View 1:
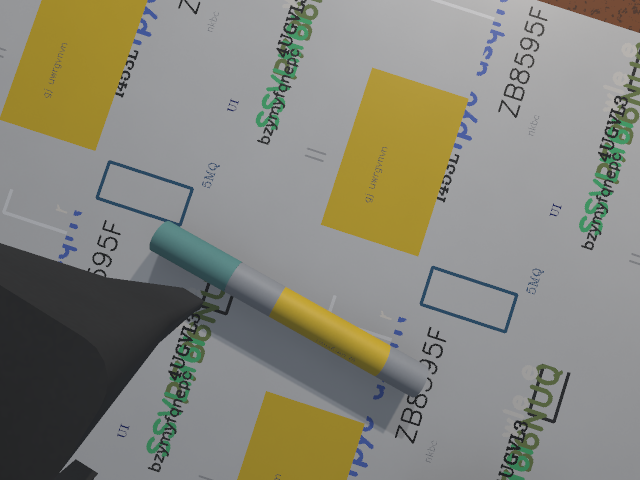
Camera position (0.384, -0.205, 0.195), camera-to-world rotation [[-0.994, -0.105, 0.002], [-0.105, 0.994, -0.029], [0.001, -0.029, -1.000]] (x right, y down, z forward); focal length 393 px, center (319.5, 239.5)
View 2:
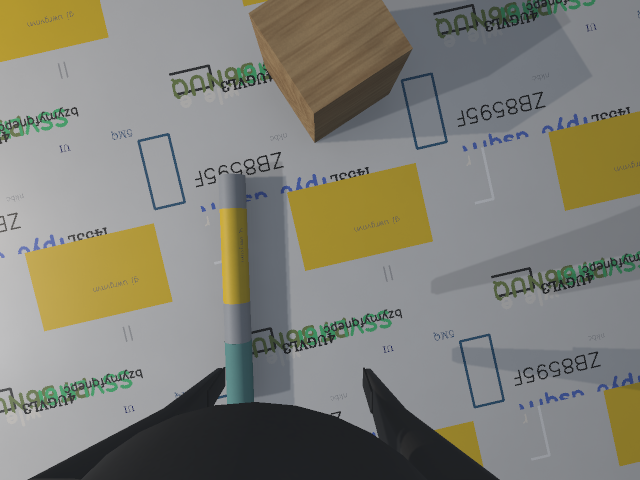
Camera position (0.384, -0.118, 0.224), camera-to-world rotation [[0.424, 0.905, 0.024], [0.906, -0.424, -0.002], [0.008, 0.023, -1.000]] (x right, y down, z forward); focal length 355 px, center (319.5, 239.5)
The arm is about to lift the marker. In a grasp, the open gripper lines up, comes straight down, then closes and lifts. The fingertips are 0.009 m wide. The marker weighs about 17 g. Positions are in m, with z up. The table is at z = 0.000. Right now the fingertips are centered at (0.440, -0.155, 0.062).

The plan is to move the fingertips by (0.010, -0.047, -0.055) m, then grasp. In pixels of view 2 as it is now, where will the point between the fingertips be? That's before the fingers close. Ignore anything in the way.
(238, 386)

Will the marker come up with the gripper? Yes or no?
Yes

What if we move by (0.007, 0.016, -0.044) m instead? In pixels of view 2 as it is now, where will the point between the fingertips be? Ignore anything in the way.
(329, 345)

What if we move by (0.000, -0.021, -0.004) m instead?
(254, 392)
